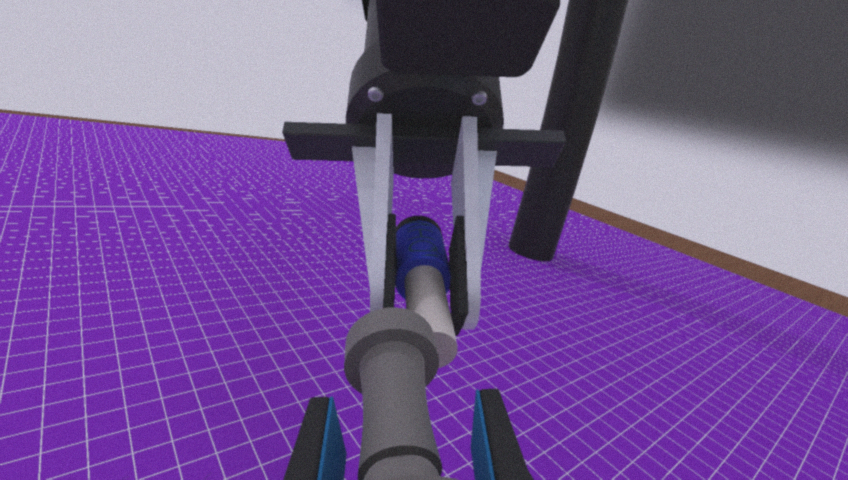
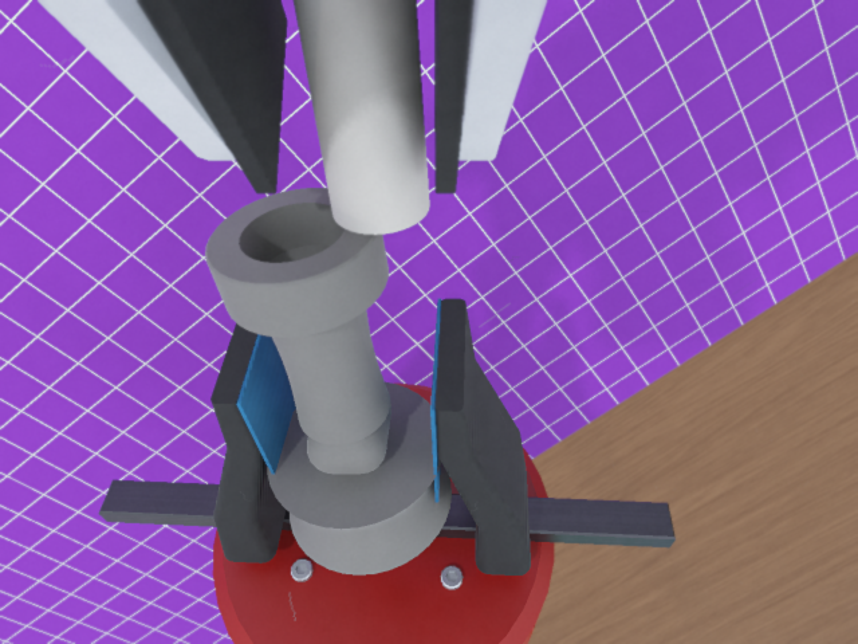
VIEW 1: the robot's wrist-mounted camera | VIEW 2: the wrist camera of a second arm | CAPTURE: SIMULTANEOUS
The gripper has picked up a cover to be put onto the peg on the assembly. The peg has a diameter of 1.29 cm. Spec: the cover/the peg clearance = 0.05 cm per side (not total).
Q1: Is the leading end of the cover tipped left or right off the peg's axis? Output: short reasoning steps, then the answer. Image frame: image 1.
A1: Leading end at (390, 342)
30 mm back along its center line: (398, 448)
If it were straight, that would be at (391, 449)
The difference has a component of 6.9 px right
At about 5.2 px/mm, that's 6.9 / 5.2 = 1.3 mm
Its back end leans asin(1.3 / 30) = 2° that way, so its leading end points left
So: Left
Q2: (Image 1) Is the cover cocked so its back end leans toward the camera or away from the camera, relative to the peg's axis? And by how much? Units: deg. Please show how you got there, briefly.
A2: If it were straight, the cover would be seen about 42° from end-on
It's seen about 42° from end-on
Its back end leans 42 - 42 = 0°
So: 0°
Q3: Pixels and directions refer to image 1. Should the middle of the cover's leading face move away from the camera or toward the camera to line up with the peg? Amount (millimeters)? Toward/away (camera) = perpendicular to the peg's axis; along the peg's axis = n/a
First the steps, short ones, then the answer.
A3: Image 1: leading end at (390, 342), peg at (433, 350)
Image 2: leading end at (292, 230), peg at (381, 207)
Let g be the gap along the axis, d the offset away from image 1's camera, and s the offset to the right in image 1
s ≈ -11.0 mm
In image 1 it looks -3.5 mm out along the axis: 0.68 g + 0.73 d + 0.05 s = -3.5
In image 2 it looks 1.7 mm out along the axis: 0.86 g - 0.5 d + 0.11 s = 1.7
Solving: g = 0.7 mm, d = -4.7 mm
So: 4.7 mm away
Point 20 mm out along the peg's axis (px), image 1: (442, 414)
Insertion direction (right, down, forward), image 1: [-0.07, -0.46, 0.89]
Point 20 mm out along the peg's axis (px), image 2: (395, 320)
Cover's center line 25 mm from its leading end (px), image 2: (332, 365)
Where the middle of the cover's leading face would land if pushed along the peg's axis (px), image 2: (291, 226)
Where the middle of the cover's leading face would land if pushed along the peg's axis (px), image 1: (390, 340)
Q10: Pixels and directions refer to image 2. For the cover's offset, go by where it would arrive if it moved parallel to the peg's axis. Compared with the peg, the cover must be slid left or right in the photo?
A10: Right
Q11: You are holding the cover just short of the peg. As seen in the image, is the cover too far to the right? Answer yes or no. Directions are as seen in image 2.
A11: No
